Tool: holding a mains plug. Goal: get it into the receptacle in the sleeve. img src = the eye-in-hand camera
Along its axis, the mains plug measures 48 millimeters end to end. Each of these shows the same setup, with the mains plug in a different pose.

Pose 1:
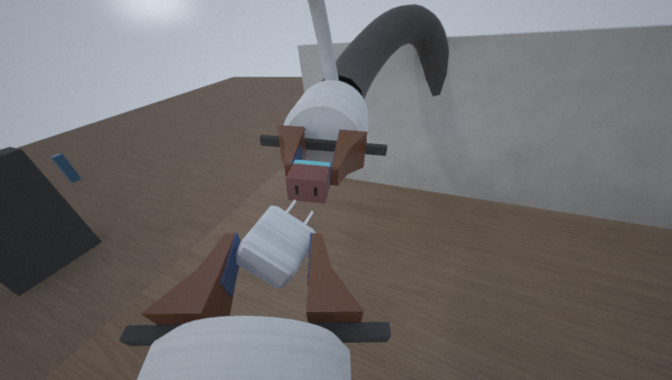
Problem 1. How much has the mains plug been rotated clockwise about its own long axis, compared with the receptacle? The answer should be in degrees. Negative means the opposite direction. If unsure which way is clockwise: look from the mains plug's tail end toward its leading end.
26
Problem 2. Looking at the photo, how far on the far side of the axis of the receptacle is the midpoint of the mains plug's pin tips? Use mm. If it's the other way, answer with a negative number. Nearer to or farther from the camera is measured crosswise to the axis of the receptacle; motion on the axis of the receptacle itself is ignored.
4
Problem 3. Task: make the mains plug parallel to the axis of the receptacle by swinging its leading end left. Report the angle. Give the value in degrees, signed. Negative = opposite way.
11
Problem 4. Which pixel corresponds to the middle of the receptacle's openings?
(306, 191)
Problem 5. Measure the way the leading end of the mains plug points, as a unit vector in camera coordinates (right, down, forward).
[0.32, -0.57, 0.75]
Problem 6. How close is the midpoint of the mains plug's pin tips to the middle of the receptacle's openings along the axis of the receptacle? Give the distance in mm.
12 mm

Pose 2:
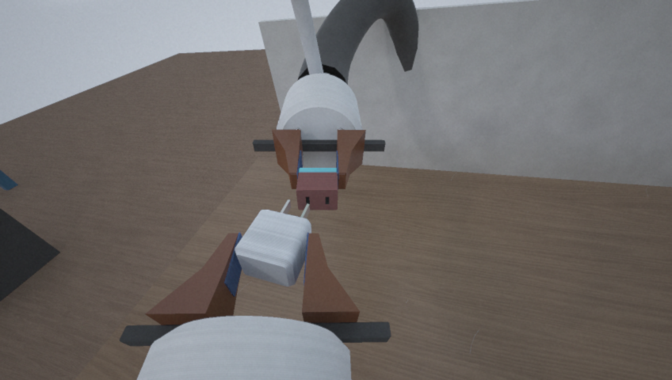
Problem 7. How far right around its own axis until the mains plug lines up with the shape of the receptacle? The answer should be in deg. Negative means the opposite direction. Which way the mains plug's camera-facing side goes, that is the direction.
-1
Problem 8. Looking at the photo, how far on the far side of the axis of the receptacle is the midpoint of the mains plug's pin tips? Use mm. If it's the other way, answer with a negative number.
-1
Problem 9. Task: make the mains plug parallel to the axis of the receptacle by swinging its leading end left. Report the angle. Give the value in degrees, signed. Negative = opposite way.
17
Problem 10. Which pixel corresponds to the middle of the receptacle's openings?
(317, 200)
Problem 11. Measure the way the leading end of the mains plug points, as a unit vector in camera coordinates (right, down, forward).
[0.27, -0.64, 0.72]
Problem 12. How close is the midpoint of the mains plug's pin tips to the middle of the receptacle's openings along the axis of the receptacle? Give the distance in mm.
6 mm

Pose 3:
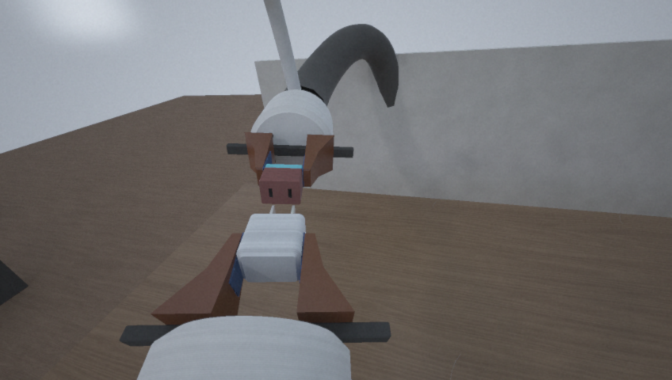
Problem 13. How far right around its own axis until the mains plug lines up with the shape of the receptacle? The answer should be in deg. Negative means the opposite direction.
1
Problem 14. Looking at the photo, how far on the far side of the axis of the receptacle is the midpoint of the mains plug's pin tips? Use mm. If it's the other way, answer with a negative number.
3
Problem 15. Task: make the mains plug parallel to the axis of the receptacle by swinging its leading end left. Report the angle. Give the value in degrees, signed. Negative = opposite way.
0
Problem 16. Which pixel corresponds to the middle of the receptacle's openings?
(280, 193)
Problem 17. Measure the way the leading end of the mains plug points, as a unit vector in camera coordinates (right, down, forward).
[-0.03, -0.56, 0.83]
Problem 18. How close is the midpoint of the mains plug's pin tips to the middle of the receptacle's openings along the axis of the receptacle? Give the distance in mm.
12 mm

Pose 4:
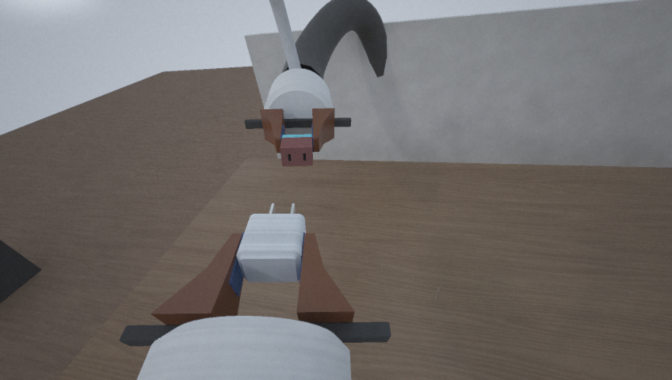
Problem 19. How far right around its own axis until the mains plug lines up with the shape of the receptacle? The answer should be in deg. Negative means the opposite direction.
0
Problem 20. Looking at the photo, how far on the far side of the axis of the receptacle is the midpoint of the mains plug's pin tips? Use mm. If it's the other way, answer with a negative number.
-4
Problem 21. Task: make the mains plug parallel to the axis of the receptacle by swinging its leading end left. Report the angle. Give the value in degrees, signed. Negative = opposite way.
4
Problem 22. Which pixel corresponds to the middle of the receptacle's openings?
(297, 157)
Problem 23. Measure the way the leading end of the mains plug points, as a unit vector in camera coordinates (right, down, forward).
[-0.02, -0.60, 0.80]
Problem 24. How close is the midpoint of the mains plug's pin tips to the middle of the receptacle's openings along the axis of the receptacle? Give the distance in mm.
66 mm
